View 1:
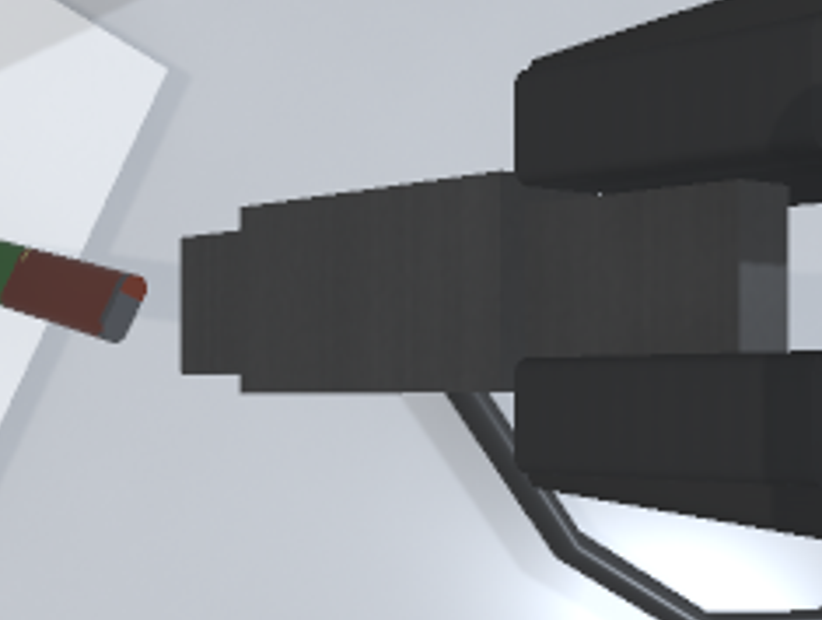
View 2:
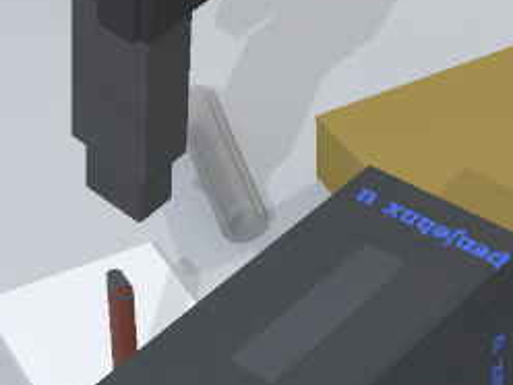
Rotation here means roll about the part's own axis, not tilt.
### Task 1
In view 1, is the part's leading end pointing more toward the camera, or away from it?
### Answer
Away

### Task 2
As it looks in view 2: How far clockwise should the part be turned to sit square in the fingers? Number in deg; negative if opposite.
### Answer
0

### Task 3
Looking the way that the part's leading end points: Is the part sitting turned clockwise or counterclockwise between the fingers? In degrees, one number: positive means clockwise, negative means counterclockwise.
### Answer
0
